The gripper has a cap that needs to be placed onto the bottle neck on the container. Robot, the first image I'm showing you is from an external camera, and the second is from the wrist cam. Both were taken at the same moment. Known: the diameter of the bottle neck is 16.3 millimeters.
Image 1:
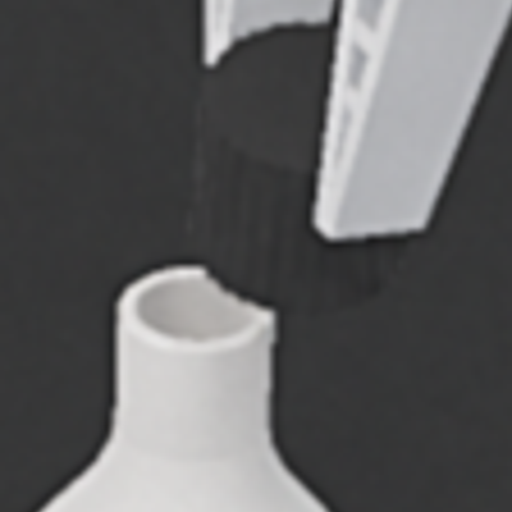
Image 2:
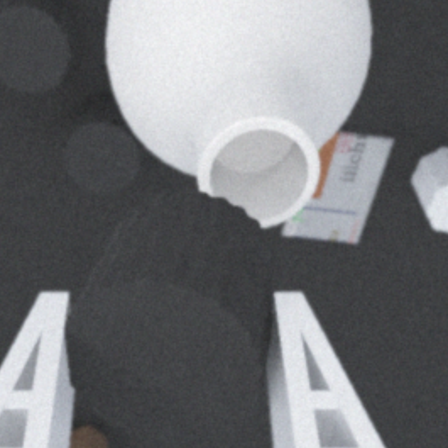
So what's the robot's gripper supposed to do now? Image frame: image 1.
Tilt the cap's back end 2° left and 12° to the far side, pivoting on its leading end. Move the cap 10 mm left and 5 mm to the far side. Then guide it straight on.
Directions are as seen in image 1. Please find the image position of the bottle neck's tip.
(196, 308)
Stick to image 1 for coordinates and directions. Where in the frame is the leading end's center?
(297, 240)
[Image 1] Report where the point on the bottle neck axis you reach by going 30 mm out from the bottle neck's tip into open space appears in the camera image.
(205, 61)
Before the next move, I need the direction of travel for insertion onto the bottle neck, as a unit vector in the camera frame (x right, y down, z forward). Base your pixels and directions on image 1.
[0.01, 0.77, 0.64]
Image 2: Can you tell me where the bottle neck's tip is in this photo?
(258, 176)
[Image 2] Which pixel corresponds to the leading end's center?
(193, 272)
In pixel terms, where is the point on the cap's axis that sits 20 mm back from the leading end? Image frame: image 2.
(159, 367)
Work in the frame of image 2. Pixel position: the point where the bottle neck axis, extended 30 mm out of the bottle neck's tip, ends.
(283, 317)
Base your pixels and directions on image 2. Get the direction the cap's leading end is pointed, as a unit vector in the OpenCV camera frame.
[0.21, -0.64, 0.74]
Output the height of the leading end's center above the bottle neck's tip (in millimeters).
12 mm
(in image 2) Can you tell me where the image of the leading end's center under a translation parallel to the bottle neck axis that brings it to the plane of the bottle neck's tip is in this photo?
(191, 223)
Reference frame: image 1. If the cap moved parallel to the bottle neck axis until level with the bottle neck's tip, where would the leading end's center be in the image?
(292, 335)
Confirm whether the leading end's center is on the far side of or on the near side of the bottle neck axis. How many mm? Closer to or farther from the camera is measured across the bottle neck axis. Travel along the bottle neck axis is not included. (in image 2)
Far side, 6 mm
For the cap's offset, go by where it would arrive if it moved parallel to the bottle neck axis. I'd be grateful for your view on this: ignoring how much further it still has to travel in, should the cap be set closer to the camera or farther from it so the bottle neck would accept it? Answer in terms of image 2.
closer
